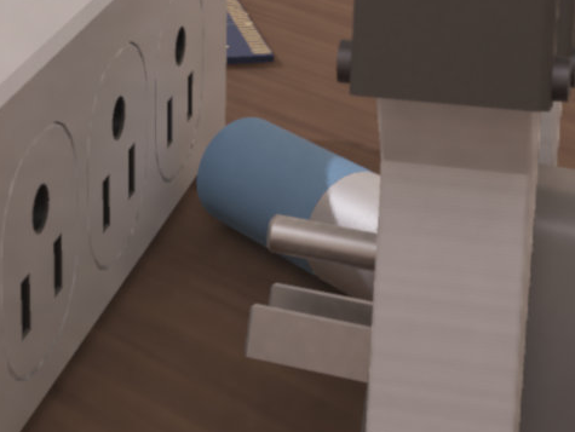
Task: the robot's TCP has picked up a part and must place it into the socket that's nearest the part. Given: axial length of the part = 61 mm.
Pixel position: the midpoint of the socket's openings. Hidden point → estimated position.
(41, 250)
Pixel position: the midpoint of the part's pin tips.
(264, 278)
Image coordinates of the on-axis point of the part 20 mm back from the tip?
(426, 310)
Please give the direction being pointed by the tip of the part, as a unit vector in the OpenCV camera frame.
[-0.93, -0.14, 0.33]
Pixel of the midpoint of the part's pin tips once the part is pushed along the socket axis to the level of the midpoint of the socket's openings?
(41, 247)
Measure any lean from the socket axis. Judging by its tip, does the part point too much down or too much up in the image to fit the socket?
up
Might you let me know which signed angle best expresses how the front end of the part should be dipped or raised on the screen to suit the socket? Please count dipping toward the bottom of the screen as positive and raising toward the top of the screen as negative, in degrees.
+3°
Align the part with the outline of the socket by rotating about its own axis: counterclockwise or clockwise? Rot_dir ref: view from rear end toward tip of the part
counterclockwise
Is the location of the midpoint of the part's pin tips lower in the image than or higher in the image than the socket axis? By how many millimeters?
0.4 mm higher
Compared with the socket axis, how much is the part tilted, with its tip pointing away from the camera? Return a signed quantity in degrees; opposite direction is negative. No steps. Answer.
-1
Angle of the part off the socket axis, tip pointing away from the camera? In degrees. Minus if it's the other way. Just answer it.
-1
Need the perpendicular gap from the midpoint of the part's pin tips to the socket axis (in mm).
0.4
